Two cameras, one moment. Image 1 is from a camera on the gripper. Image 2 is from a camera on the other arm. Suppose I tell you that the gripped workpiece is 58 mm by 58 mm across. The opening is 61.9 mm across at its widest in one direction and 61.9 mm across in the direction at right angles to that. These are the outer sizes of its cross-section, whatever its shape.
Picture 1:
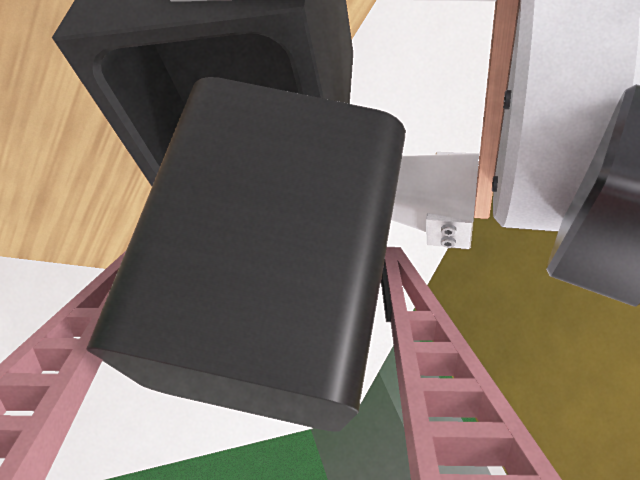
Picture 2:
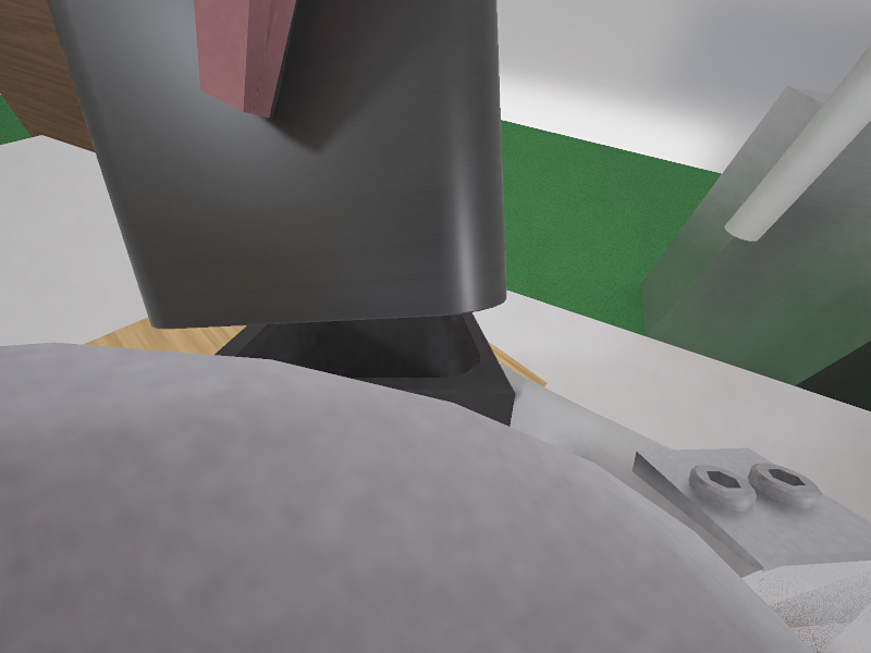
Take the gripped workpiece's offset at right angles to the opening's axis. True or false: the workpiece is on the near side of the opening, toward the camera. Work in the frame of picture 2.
True
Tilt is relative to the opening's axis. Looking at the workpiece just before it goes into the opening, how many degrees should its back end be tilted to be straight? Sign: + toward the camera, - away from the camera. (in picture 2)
+9°
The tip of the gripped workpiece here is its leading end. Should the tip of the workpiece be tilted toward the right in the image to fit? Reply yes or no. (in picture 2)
no
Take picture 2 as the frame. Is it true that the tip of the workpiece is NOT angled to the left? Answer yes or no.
yes
